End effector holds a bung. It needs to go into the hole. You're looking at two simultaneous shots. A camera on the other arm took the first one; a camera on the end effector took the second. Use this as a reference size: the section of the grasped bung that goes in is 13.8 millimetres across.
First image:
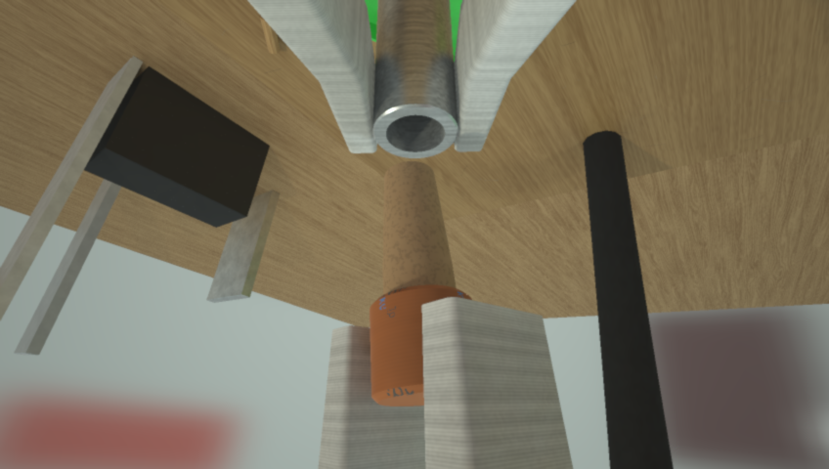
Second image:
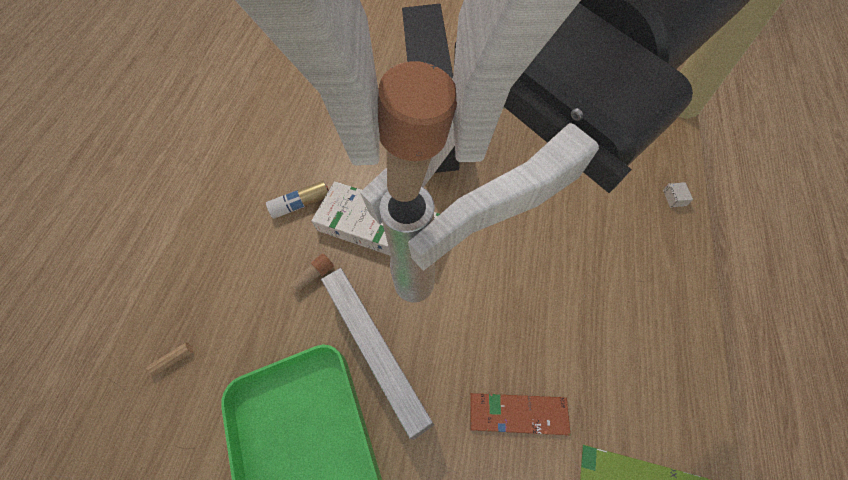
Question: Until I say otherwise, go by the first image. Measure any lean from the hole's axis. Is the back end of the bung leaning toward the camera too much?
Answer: Yes

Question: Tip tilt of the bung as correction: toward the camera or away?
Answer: As correction, the tip should be tilted 6° toward the camera.

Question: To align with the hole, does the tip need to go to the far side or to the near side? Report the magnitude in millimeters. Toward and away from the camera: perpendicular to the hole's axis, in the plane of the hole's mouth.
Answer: far side, 0.5 mm

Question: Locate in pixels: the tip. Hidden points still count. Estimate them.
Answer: [409, 177]

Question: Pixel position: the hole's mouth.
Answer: [415, 134]

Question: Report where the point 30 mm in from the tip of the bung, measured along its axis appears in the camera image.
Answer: [420, 304]

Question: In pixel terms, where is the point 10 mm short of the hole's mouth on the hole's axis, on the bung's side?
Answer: [415, 170]

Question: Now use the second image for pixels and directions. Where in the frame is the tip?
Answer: [403, 186]

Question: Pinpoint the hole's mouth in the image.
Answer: [406, 206]

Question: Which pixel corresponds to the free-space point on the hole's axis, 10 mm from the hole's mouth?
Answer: [405, 193]

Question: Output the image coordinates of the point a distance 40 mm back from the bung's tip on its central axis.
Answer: [416, 107]

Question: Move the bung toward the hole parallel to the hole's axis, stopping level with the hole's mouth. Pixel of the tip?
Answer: [405, 202]

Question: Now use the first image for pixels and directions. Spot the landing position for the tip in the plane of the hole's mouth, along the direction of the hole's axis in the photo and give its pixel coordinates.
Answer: [409, 133]
